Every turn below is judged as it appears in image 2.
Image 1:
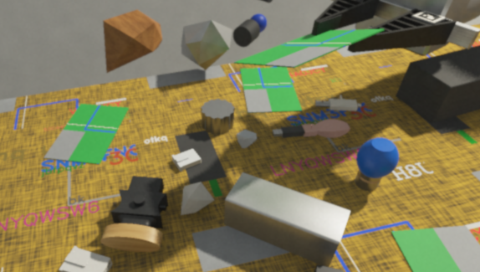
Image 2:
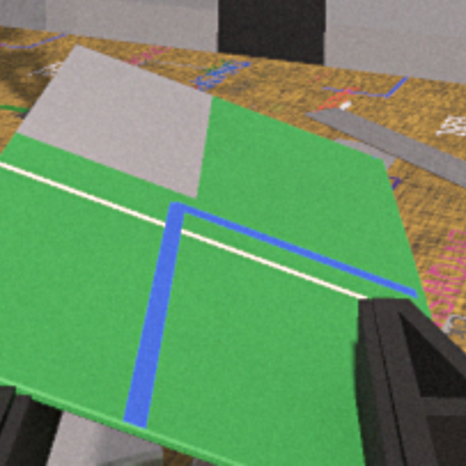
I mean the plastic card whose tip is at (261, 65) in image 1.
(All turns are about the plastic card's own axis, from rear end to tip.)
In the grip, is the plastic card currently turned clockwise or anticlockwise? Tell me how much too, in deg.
Clockwise, 20°
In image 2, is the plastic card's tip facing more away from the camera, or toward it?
Away
